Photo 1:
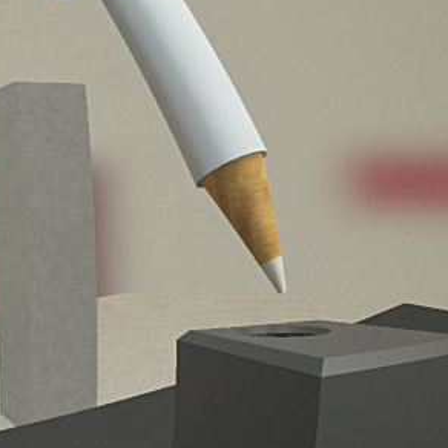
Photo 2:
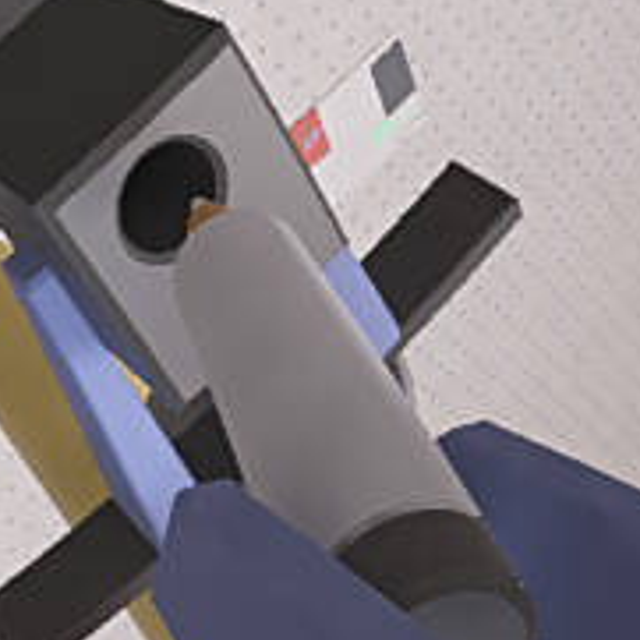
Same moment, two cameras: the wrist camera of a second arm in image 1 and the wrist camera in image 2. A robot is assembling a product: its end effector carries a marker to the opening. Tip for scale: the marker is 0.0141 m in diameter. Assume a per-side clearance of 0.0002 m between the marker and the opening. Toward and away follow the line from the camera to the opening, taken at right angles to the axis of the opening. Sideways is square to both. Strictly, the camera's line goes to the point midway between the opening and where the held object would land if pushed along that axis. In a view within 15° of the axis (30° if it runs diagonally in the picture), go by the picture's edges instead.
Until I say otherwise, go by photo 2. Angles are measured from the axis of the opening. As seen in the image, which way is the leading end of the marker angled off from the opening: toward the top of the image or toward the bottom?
top
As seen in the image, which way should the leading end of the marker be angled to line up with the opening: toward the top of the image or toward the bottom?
bottom
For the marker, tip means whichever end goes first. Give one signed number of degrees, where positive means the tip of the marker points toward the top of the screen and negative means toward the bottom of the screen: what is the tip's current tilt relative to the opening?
10
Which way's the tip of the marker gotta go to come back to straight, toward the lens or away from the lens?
Toward
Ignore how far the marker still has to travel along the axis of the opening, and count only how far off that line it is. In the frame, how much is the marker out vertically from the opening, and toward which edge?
1.2 mm, toward the top edge
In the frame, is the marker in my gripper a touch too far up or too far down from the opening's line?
up
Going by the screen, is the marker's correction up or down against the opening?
The correction is down on the screen.
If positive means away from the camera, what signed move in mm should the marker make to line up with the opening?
+1.0 mm
